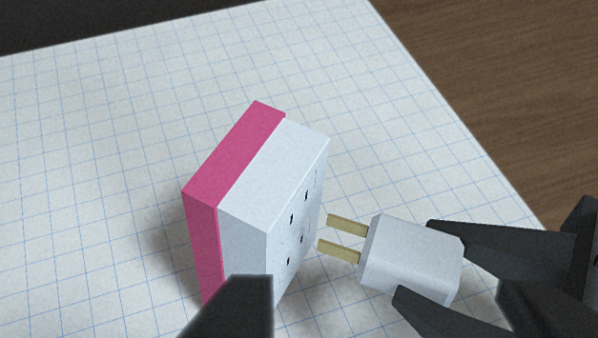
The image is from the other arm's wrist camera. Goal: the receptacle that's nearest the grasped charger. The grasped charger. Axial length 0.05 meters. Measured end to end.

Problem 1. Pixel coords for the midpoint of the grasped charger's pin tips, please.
(322, 231)
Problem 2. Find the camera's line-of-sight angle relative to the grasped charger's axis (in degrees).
85 deg
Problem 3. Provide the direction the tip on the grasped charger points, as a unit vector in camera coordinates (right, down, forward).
[-0.93, -0.27, 0.26]
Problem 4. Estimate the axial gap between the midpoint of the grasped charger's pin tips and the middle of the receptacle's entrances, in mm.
12.8 mm
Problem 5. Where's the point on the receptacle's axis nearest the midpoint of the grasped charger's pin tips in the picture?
(328, 221)
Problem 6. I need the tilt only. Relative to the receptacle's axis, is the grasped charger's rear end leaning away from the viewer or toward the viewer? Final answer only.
away
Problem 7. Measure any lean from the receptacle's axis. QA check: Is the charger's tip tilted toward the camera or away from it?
The tip is tilted 5° toward the camera.
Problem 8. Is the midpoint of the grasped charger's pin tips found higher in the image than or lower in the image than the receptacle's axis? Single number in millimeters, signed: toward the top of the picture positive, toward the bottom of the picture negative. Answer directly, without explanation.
-4.4
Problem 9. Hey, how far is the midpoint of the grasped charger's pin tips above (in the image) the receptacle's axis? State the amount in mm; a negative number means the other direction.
-4.4
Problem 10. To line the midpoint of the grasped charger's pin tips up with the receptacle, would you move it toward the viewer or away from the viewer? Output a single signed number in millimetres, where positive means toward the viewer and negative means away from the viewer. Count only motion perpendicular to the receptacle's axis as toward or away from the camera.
-2.6
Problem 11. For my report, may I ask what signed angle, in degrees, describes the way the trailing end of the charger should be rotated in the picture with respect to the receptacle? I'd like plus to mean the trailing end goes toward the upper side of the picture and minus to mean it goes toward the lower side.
-8°
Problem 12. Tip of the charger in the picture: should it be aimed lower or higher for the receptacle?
higher
